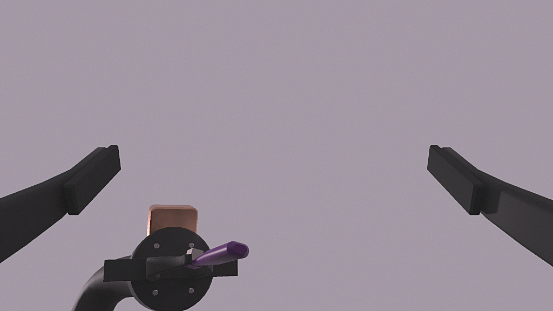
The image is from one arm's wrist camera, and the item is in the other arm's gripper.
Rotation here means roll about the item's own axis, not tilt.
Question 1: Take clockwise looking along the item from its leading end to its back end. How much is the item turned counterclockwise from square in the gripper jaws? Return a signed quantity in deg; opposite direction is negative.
-16
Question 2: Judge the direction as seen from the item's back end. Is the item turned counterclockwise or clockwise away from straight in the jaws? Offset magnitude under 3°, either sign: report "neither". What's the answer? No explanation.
counterclockwise
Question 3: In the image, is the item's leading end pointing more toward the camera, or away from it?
toward
